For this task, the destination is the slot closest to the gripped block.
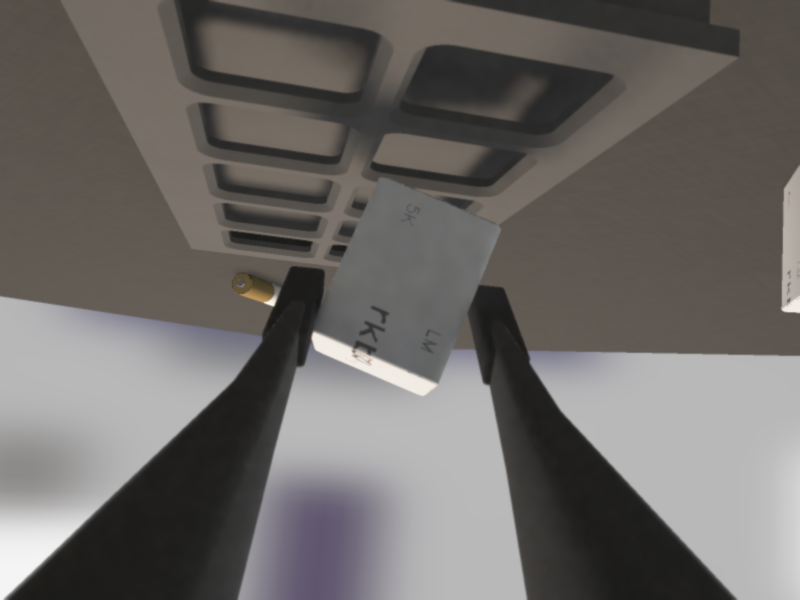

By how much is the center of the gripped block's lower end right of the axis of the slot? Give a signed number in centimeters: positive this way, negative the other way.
-0.1
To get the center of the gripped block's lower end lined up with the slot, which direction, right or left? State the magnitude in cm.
right, 0.1 cm
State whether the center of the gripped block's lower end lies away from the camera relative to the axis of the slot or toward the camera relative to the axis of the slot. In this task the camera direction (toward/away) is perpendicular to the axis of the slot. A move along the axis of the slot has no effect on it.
away
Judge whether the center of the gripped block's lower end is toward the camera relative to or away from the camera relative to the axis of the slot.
away
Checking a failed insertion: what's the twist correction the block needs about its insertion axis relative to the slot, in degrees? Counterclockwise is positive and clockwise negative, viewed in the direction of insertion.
-8°
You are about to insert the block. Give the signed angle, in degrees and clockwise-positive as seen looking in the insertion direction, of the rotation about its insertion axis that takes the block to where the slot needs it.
+8°
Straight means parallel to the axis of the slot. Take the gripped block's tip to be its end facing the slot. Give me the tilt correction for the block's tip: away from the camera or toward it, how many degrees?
Toward the camera, 6°
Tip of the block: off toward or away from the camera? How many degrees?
Away, 6°
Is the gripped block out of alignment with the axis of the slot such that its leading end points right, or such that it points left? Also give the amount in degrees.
right, 17 degrees
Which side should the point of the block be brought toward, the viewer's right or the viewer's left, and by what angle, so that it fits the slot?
The viewer's left, 17°
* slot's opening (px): (443, 169)
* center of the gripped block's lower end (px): (433, 221)
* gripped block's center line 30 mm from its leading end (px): (381, 340)
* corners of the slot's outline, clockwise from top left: (388, 135), (533, 157), (488, 196), (366, 178)
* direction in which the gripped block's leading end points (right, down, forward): [0.39, -0.89, 0.22]
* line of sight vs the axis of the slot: 71 degrees
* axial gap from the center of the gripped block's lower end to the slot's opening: 1.2 cm
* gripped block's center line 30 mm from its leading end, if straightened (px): (422, 352)
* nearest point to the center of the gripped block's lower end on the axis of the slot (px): (439, 218)
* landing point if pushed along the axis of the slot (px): (437, 172)
